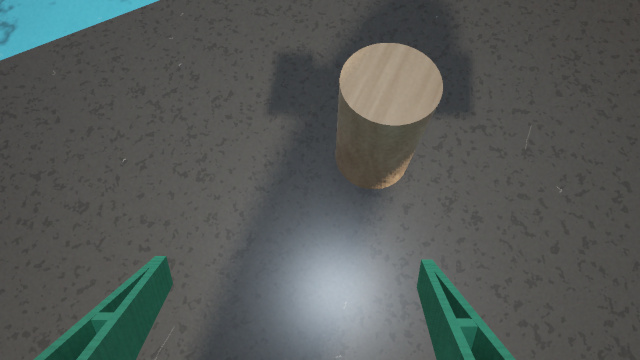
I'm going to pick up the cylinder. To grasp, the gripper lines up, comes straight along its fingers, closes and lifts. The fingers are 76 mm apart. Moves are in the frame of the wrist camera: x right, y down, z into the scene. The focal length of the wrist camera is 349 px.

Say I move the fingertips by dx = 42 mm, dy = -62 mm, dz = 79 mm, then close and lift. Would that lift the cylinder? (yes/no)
yes
